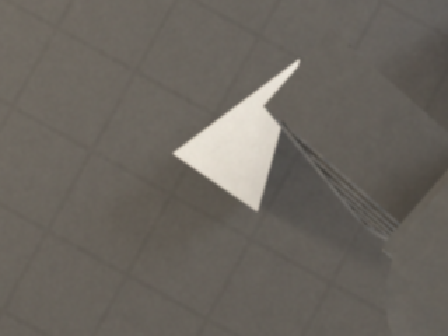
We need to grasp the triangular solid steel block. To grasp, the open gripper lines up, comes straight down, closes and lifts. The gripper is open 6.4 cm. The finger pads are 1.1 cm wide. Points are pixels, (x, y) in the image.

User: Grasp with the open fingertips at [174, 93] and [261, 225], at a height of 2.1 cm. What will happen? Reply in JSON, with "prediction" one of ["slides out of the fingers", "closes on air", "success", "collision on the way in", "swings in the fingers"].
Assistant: {"prediction": "success"}
